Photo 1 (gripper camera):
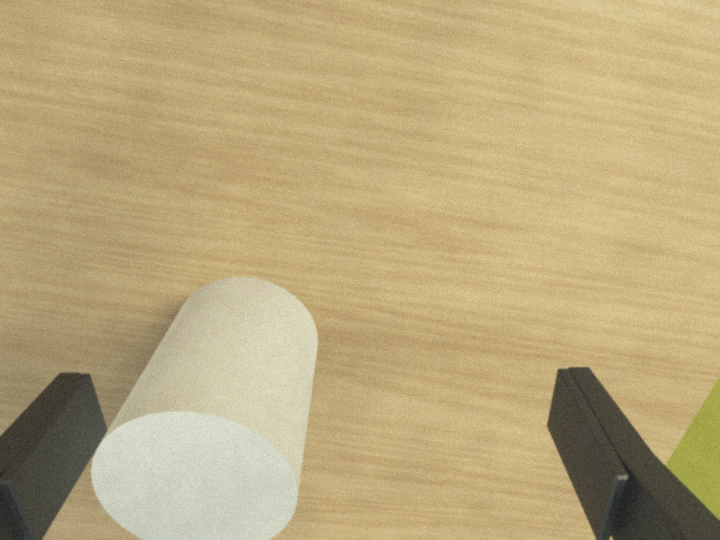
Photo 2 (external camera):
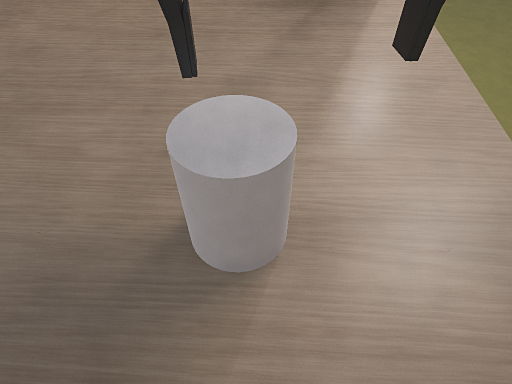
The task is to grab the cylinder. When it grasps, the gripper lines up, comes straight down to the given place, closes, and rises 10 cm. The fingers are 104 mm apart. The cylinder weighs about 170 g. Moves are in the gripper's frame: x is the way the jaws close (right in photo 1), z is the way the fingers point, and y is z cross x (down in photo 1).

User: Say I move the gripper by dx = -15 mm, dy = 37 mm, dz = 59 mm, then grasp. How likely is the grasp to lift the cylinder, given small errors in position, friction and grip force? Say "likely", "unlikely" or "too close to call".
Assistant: too close to call
